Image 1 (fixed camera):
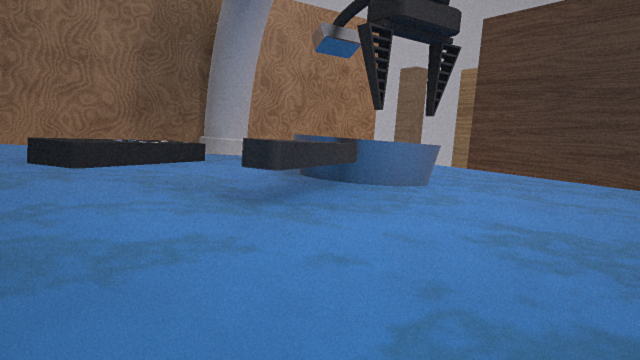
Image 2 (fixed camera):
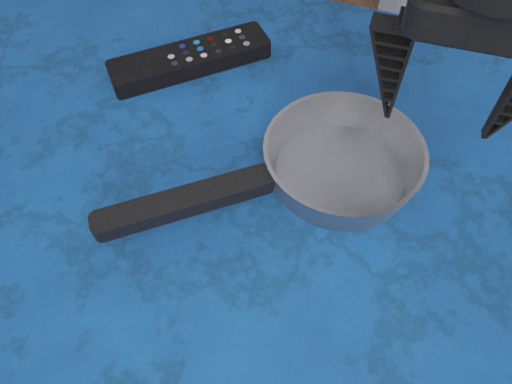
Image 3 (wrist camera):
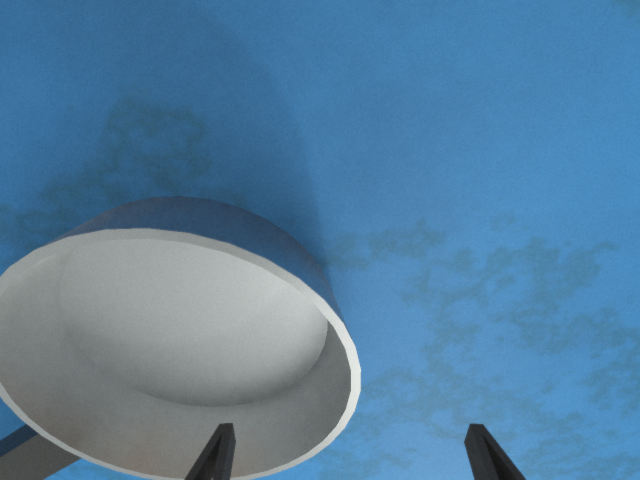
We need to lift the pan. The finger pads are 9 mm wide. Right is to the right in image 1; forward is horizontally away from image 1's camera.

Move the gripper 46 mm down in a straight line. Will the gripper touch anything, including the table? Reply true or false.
false
